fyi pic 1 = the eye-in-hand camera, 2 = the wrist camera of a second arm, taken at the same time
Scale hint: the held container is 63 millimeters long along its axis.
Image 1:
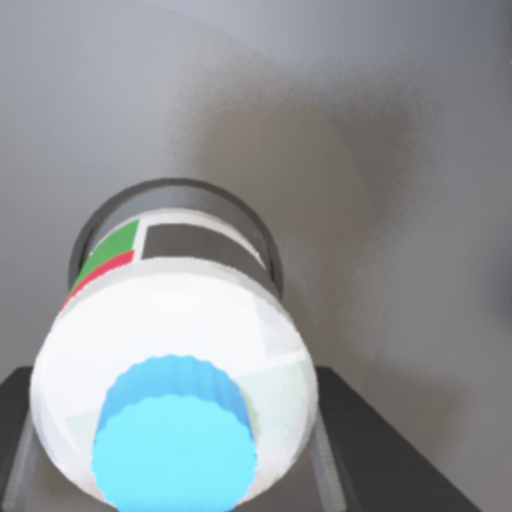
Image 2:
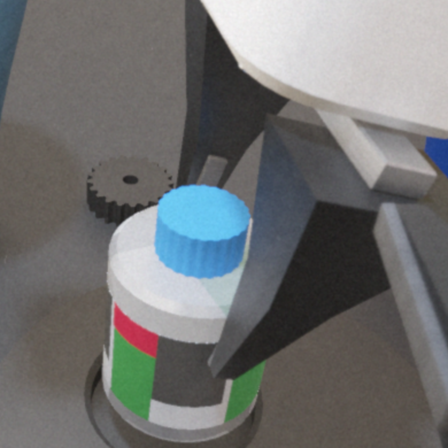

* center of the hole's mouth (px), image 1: [174, 291]
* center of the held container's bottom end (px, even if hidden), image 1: [174, 303]
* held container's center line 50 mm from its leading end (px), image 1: [174, 415]
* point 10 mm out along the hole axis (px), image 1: [173, 305]
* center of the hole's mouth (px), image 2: [173, 393]
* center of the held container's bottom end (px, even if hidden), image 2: [179, 381]
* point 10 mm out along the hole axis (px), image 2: [176, 372]
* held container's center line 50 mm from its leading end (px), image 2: [198, 251]
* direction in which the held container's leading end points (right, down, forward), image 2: [-0.07, 0.80, 0.60]
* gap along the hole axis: 0.006 m
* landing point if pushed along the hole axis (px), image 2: [177, 392]
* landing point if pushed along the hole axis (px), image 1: [174, 296]
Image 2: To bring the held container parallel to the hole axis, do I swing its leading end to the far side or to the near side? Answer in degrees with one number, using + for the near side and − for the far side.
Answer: -2
